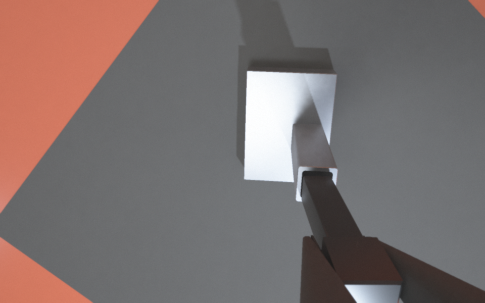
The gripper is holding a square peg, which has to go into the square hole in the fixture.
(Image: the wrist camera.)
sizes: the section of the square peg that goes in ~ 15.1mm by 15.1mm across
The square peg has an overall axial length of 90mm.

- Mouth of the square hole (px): [316, 185]
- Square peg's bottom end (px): [316, 188]
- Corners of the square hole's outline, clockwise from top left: [302, 170], [333, 171], [330, 199], [299, 197]
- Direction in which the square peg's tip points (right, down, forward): [-0.02, -0.36, 0.93]
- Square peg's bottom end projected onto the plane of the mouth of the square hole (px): [316, 188]
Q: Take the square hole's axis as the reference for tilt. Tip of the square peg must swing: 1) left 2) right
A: 2
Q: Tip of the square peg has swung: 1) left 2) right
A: 1
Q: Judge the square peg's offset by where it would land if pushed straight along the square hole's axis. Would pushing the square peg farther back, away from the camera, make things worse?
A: Yes
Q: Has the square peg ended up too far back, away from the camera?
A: Yes
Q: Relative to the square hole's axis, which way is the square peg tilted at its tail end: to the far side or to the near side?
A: Far side
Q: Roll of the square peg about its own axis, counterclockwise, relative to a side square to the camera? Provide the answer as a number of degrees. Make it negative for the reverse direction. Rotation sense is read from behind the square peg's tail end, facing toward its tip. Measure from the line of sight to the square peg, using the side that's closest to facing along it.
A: -25.7
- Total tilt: 5.8°
